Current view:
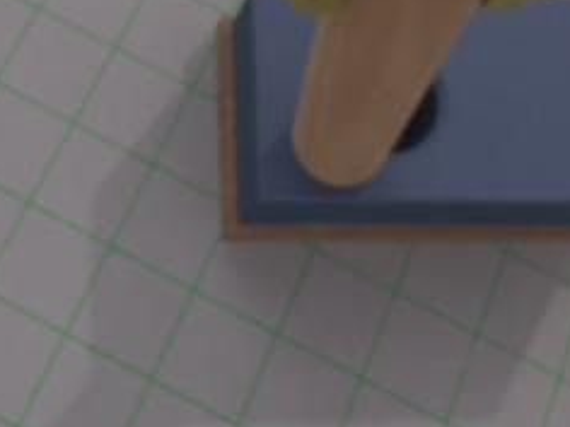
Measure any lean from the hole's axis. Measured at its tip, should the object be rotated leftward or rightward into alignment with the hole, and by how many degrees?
Leftward, 9°
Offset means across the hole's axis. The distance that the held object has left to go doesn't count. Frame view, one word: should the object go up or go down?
up
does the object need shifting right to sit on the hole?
yes
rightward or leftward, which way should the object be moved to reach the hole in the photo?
rightward
